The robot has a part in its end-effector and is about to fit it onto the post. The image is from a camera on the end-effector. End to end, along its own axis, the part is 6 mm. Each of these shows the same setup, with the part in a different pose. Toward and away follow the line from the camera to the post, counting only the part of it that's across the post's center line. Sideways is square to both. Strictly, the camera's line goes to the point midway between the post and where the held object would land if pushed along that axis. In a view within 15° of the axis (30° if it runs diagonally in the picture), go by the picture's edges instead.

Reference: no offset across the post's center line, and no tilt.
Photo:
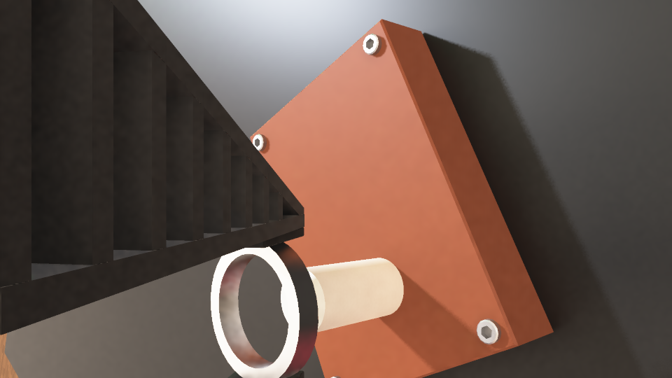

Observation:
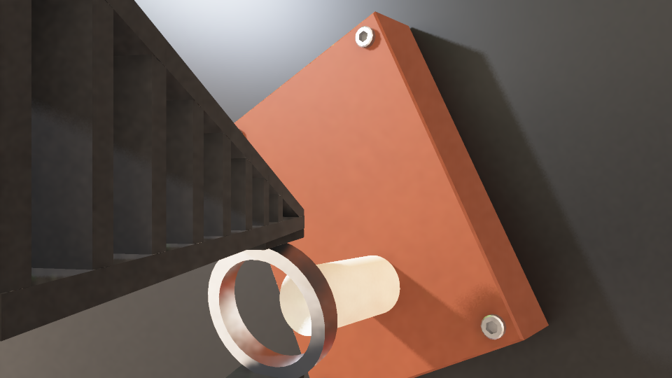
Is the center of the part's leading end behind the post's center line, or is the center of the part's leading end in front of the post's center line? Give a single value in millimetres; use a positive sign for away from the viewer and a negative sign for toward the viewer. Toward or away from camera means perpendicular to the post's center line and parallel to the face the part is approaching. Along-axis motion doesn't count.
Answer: 5.0

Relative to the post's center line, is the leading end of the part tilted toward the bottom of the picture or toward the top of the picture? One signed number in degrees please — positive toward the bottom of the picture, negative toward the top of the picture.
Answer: -14

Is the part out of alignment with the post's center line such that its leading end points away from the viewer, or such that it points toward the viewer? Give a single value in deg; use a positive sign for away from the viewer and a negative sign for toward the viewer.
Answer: 2

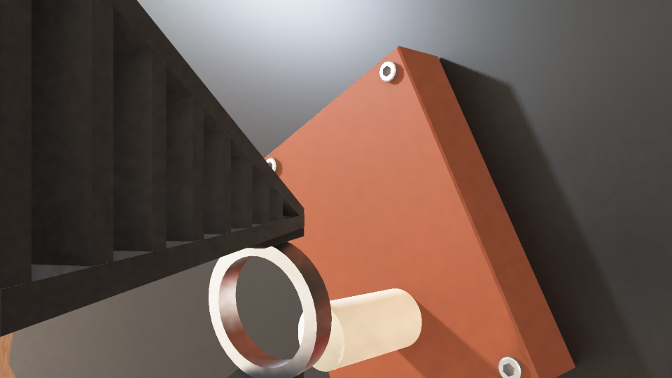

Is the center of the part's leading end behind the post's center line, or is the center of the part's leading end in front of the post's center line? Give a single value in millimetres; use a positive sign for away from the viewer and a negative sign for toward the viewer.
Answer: 1.8

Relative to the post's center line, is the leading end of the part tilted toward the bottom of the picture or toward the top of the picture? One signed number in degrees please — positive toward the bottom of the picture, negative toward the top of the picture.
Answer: -8

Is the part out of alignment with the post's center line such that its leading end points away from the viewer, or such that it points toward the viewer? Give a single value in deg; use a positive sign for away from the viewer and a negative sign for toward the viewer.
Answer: 8

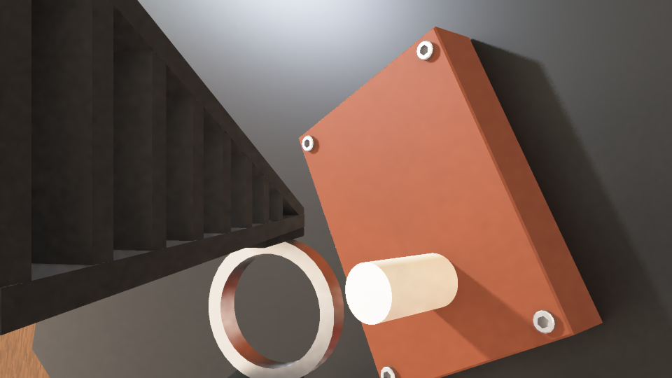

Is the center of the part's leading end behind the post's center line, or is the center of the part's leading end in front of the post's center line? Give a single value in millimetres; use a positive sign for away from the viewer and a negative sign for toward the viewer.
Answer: 4.5

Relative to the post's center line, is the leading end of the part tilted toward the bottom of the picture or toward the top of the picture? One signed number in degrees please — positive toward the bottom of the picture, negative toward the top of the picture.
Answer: -4

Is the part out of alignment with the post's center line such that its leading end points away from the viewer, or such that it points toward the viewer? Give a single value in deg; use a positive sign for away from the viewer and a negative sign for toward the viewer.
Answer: 21

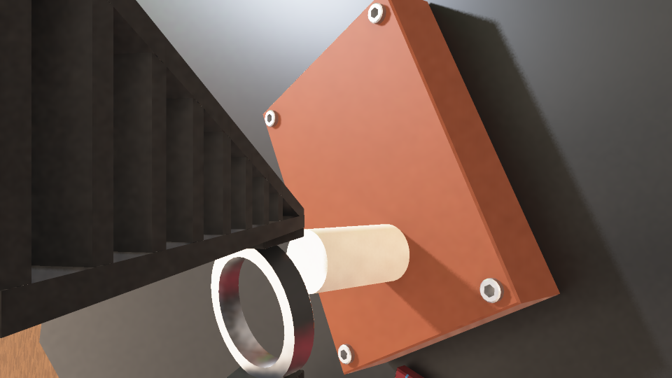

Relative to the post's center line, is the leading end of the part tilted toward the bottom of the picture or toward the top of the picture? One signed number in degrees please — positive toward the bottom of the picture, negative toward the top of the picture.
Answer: -9

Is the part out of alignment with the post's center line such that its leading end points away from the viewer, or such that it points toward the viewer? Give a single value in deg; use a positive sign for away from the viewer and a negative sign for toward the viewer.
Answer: -2

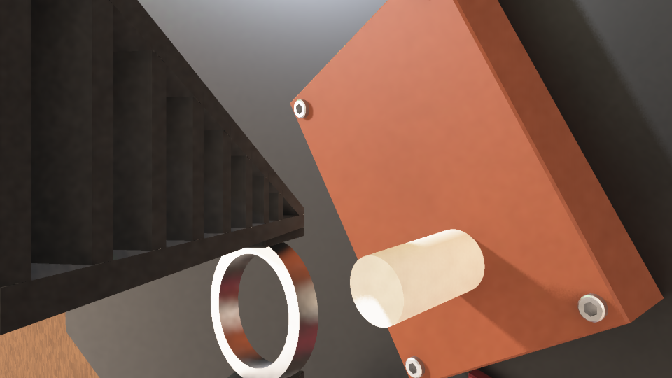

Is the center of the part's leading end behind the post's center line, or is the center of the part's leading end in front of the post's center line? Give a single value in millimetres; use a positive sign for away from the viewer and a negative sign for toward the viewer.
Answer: 23.3

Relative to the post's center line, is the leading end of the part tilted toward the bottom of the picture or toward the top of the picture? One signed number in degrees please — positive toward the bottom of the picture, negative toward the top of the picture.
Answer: 7

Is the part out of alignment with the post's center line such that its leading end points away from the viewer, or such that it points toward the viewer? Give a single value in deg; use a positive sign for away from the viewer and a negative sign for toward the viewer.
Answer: 6
